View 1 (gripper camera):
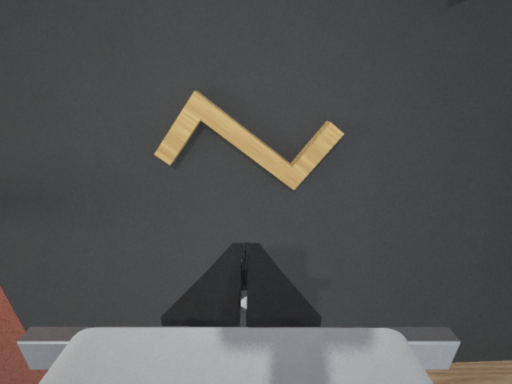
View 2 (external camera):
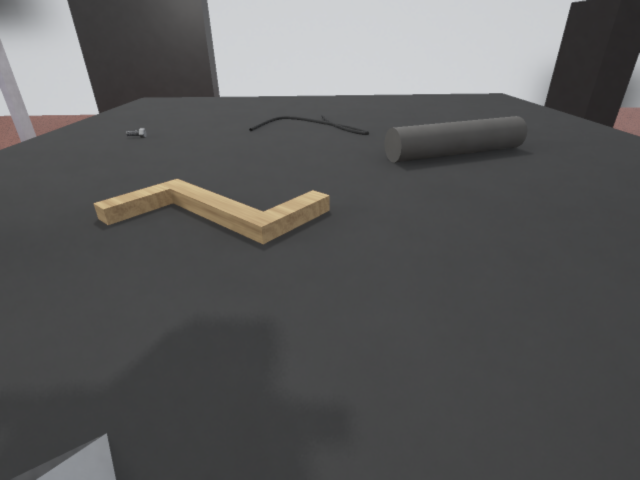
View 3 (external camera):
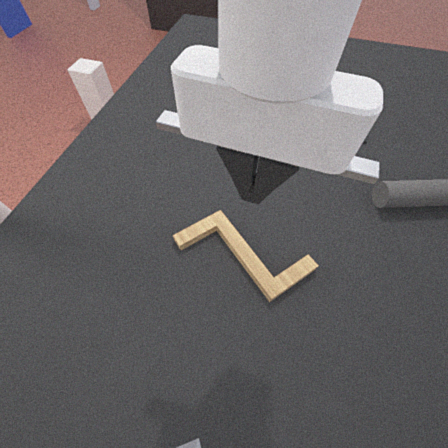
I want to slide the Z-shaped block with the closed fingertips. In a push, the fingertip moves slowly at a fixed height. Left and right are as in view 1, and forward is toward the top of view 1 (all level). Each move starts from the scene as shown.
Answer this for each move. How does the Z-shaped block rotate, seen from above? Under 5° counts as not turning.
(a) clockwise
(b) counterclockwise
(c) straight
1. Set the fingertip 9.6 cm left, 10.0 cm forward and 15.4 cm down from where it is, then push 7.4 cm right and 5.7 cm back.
c
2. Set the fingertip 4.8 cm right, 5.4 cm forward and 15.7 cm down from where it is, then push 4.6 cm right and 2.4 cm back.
a
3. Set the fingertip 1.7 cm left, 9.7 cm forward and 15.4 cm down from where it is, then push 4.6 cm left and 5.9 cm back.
b
